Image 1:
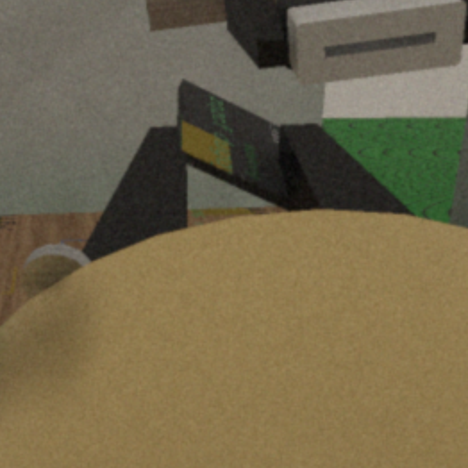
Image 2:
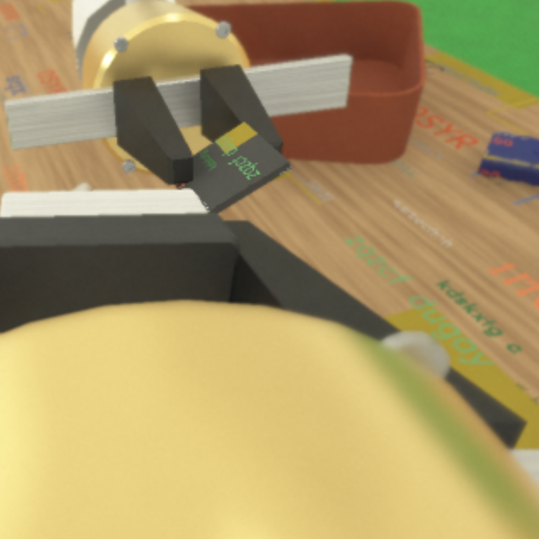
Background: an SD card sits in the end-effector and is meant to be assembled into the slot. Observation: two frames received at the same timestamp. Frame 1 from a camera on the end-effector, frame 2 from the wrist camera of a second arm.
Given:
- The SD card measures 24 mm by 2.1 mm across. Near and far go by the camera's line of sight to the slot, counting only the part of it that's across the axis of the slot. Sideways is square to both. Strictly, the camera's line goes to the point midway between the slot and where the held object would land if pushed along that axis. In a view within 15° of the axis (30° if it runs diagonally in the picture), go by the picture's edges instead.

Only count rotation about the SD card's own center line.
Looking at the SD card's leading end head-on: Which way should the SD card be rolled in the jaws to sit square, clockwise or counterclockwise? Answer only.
Clockwise
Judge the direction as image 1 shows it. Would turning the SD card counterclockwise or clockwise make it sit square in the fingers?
Counterclockwise
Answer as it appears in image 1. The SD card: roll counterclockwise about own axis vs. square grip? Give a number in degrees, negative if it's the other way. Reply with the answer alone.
-29
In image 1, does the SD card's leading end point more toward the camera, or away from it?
Away
